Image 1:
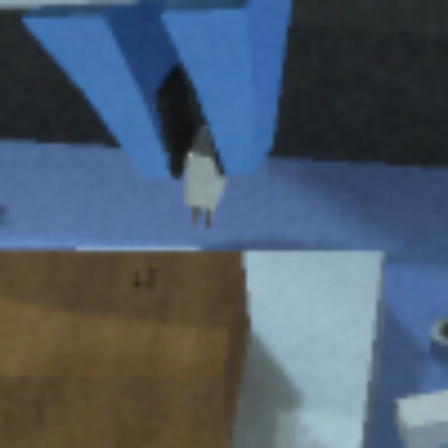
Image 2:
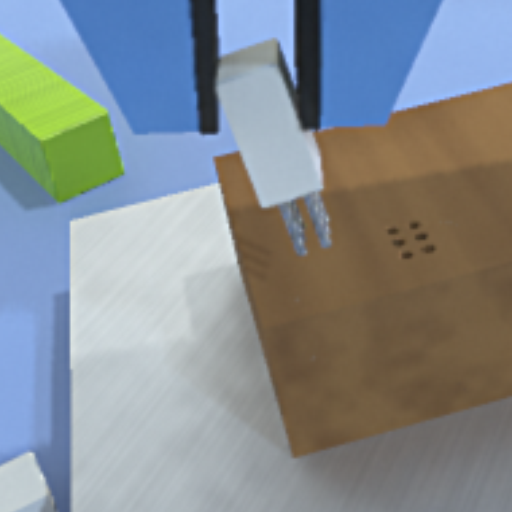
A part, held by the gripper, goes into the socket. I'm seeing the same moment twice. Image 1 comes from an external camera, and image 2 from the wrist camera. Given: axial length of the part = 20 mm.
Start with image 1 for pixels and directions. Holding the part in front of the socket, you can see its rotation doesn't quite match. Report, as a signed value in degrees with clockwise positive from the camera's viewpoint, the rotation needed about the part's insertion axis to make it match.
-10 degrees
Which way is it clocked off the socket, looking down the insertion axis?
Clockwise
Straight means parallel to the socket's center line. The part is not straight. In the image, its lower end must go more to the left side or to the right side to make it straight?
right
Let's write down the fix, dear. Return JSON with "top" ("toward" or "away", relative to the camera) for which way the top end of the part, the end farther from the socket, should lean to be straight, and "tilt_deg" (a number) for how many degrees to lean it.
{"top": "away", "tilt_deg": 9}
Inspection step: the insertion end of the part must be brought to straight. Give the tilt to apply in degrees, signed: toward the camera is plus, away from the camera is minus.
9°
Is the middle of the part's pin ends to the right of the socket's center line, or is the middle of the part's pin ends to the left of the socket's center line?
right
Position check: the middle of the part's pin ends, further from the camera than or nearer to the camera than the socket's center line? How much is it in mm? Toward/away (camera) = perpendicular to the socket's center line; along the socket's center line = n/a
further, 5 mm
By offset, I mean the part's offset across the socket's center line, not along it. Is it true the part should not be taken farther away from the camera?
Yes
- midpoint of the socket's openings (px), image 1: (144, 277)
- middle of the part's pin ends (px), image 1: (204, 217)
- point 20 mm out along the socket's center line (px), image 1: (135, 192)
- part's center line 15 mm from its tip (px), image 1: (207, 160)
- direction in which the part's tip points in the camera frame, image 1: [-0.03, 0.83, 0.55]
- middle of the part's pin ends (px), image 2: (313, 237)
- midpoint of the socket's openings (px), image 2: (409, 238)
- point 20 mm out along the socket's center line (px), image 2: (386, 79)
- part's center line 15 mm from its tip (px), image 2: (263, 104)
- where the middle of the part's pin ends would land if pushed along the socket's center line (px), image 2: (327, 306)
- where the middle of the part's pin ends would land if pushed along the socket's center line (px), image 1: (208, 253)
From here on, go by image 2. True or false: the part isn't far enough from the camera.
True
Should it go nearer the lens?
No
